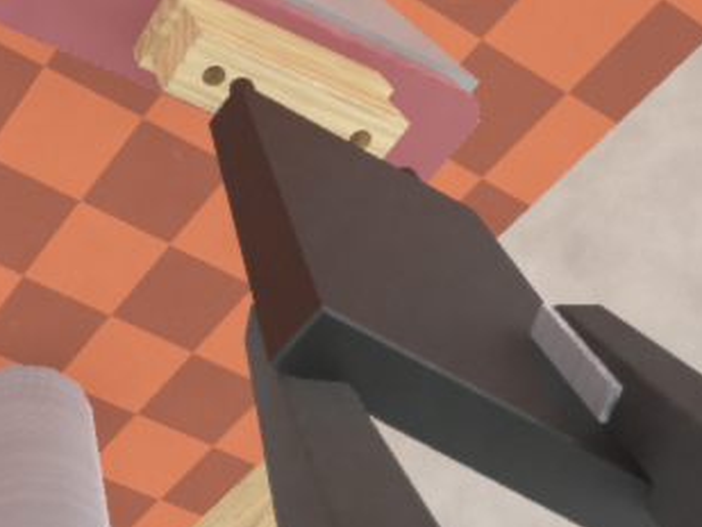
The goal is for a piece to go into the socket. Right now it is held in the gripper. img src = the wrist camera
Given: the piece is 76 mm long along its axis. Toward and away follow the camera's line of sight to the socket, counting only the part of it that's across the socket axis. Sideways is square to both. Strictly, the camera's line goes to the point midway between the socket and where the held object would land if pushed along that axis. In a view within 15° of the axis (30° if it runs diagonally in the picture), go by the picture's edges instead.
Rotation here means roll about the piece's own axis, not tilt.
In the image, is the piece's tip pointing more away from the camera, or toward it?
away
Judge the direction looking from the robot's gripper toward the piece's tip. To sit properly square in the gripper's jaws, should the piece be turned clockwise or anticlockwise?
anticlockwise
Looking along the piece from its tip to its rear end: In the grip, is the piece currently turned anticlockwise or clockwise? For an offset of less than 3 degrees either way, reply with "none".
anticlockwise
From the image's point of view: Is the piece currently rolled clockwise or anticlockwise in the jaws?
clockwise
